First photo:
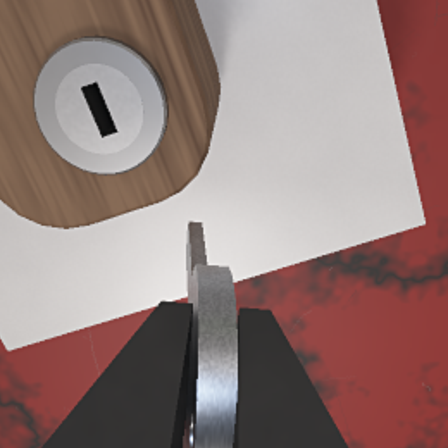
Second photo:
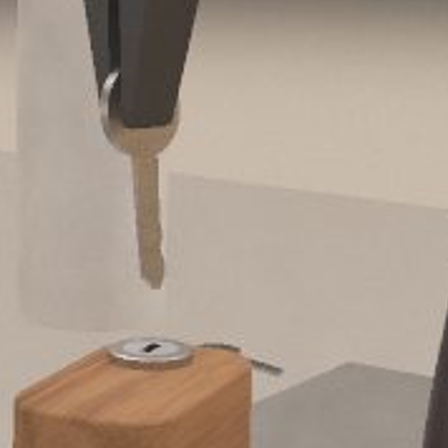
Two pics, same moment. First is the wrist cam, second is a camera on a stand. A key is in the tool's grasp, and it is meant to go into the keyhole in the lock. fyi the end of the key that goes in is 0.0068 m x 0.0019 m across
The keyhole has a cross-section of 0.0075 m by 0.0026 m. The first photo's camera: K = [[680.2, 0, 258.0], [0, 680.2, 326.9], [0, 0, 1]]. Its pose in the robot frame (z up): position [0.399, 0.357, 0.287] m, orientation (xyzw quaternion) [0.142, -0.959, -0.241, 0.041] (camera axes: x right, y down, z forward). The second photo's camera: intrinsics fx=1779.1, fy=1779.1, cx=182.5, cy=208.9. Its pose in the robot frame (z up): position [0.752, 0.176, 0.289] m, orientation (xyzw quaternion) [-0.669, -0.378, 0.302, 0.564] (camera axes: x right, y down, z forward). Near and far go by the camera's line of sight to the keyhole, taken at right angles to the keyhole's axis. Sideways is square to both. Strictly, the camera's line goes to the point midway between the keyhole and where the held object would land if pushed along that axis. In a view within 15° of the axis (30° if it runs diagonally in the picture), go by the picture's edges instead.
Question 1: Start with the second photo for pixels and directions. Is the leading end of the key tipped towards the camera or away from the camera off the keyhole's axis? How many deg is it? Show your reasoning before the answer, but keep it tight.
If it were straight, the key would be seen about 77° from end-on
It's seen about 80° from end-on
Its back end leans 80 - 77 = 3° away from the camera, so its leading end points towards the camera
Answer: 3° towards
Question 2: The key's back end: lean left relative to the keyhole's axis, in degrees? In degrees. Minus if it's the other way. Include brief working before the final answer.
Leading end at (155, 288)
30 mm back along its center line: (145, 164)
If it were straight, that would be at (157, 164)
The difference has a component of 12.4 px left
At about 4.21 px/mm, that's 12.4 / 4.21 = 2.9 mm
Its back end leans asin(2.9 / 30) = 6° that way, so its leading end points right
Answer: 6
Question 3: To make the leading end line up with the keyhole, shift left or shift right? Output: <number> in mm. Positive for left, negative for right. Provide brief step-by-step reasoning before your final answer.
Leading end at (155, 288), keyhole at (150, 348)
Gap along the axis ≈ 9.1 mm
Pushed straight in, it lands at (154, 325)
Its miss has a component of 3.0 px right
Scale that way ≈ 4.26 px/mm
Offset = 3.0 / 4.26 = 0.7 mm
Answer: 0.7
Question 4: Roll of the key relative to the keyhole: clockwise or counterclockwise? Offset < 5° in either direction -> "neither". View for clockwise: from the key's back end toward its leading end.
Clockwise
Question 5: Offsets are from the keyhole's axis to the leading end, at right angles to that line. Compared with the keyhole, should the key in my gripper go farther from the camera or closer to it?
It should go closer to the camera.
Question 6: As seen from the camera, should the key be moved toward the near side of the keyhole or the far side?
near
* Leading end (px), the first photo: (193, 238)
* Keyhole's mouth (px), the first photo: (99, 110)
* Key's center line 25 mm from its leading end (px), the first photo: (199, 309)
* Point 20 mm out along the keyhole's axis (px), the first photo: (66, 141)
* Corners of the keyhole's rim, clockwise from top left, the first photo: (80, 87), (97, 81), (118, 132), (101, 137)
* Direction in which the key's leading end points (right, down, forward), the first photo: [-0.11, -0.44, 0.89]
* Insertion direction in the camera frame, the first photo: [-0.01, -0.47, 0.88]
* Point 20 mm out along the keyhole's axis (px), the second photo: (152, 262)
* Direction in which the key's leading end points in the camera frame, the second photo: [0.08, 0.99, 0.14]
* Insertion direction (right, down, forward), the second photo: [-0.02, 0.98, 0.18]
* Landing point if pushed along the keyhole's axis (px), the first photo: (197, 217)
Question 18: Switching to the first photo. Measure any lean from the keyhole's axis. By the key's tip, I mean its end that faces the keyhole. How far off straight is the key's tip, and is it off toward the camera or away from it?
5°, away from the camera
